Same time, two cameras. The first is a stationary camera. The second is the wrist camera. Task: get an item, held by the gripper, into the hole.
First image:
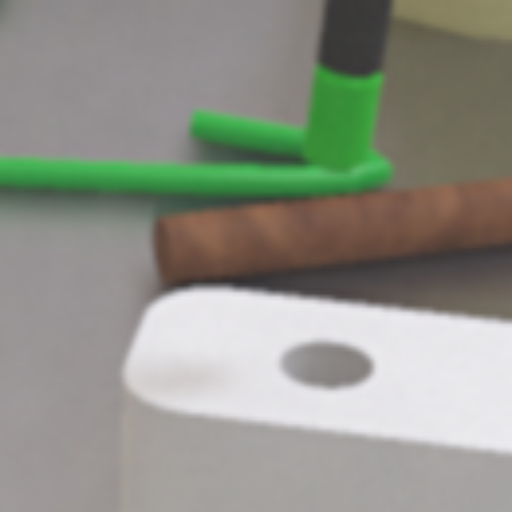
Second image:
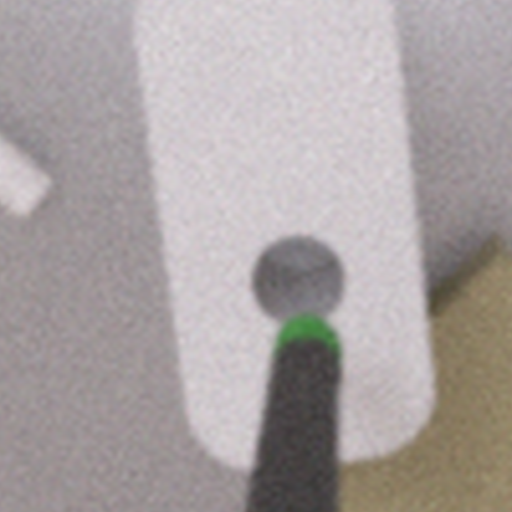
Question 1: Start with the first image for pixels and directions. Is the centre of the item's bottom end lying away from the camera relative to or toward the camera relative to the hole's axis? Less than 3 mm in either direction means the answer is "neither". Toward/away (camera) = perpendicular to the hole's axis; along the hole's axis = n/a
neither
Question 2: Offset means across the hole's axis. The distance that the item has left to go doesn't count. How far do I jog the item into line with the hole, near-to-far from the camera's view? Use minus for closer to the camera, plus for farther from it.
+1 mm
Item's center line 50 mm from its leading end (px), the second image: x=295, y=475
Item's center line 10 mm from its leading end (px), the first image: x=348, y=72
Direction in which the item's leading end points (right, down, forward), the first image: [-0.12, 0.76, 0.64]
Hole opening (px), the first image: x=326, y=364
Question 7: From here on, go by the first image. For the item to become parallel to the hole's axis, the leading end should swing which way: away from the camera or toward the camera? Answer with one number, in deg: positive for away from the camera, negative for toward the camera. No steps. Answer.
0
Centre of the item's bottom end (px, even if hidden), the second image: x=307, y=347
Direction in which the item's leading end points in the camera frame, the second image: [0.02, -0.19, 0.98]
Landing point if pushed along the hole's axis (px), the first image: x=320, y=368
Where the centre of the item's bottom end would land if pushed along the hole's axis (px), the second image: x=308, y=285
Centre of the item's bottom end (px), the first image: x=334, y=162
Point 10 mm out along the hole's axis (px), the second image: x=297, y=305
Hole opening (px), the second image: x=298, y=281
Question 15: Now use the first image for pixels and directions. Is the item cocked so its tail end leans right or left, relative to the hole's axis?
Right
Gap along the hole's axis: 24 mm
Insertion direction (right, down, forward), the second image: [0.00, -0.27, 0.96]
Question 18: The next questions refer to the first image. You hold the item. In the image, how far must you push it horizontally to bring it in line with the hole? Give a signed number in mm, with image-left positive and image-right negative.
-1 mm
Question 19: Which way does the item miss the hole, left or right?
left
